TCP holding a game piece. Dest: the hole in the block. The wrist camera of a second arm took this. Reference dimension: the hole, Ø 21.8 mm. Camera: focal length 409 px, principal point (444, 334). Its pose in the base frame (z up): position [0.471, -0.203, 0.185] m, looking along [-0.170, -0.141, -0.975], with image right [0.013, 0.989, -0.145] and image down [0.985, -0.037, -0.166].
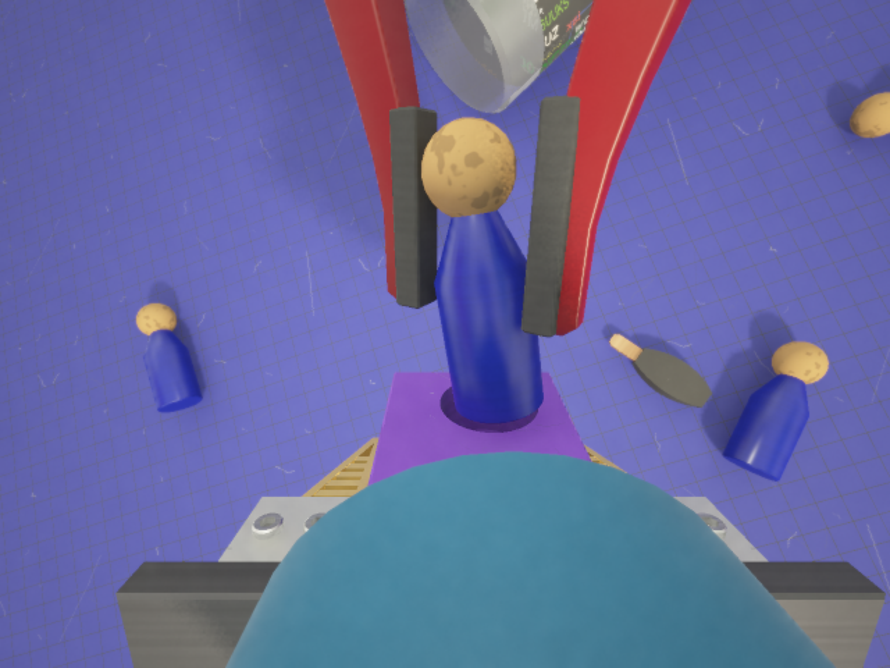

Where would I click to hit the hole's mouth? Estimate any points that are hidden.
(488, 402)

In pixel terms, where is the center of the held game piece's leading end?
(498, 400)

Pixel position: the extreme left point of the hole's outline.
(440, 399)

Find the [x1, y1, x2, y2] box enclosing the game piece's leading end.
[457, 381, 541, 423]

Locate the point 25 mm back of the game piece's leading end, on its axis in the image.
(483, 284)

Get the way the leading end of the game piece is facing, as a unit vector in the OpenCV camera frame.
[0.16, 0.93, 0.32]

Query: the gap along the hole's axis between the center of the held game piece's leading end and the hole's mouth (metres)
0.0036

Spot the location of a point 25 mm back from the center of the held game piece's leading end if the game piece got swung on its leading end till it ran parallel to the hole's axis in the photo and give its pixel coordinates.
(505, 285)

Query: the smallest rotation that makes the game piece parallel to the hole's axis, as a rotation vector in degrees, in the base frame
[-5, 3, -8]

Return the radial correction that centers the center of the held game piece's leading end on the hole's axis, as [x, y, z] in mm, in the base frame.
[-2.7, -2.0, -3.8]

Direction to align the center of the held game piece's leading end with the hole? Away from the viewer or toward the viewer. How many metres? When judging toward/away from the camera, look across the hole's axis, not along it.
0.0046 m away

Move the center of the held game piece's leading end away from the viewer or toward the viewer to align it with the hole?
away

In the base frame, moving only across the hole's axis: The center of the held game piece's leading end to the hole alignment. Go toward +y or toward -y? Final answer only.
-y

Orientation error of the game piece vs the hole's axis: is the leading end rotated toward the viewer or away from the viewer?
toward

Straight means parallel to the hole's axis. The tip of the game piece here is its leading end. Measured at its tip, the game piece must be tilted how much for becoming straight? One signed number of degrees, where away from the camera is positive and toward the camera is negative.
+3°

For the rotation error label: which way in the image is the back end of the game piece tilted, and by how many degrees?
Left, 10°

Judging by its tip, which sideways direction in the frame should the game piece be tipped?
Left

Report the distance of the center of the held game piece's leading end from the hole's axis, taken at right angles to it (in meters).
0.0051
